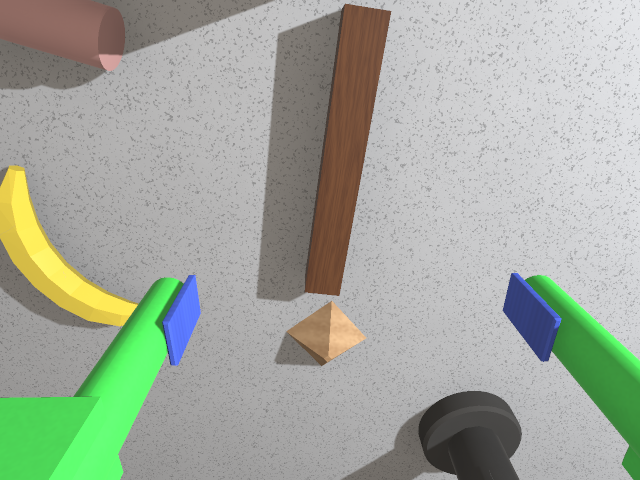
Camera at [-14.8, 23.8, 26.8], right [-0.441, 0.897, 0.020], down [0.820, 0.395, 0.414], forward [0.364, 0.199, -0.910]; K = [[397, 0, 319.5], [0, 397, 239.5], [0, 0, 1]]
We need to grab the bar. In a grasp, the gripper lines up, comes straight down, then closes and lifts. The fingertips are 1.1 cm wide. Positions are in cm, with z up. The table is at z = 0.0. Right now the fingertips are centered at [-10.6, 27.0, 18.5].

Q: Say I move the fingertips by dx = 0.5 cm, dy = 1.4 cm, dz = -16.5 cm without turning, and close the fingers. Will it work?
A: Yes.

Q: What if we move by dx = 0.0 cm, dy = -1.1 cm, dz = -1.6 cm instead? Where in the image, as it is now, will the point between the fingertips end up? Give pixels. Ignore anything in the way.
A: [312, 246]

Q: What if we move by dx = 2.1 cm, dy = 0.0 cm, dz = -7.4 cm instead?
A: [314, 238]
